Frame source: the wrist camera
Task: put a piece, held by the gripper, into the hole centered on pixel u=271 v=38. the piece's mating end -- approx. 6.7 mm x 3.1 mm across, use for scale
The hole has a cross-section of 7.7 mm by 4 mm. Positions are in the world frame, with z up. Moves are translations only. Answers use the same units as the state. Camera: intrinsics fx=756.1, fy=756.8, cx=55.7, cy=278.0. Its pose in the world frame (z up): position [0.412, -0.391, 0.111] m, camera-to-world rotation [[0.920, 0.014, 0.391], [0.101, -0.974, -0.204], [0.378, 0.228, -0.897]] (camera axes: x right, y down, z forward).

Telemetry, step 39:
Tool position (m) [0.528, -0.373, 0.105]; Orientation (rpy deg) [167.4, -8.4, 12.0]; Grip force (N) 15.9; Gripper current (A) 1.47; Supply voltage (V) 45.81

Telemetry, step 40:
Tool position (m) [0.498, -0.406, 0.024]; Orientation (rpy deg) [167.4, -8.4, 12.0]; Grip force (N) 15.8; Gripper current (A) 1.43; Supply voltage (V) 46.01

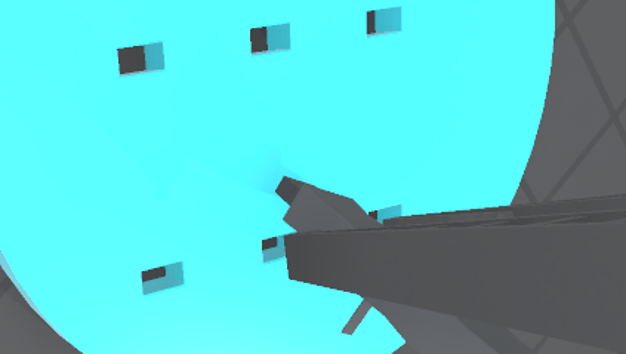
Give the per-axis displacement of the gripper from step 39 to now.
[-0.030, -0.033, -0.081]
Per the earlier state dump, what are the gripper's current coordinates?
[0.498, -0.406, 0.024]
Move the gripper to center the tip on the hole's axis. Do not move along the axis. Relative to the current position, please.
[-0.009, 0.023, 0.000]
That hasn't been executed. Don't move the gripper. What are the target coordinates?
[0.498, -0.406, 0.024]
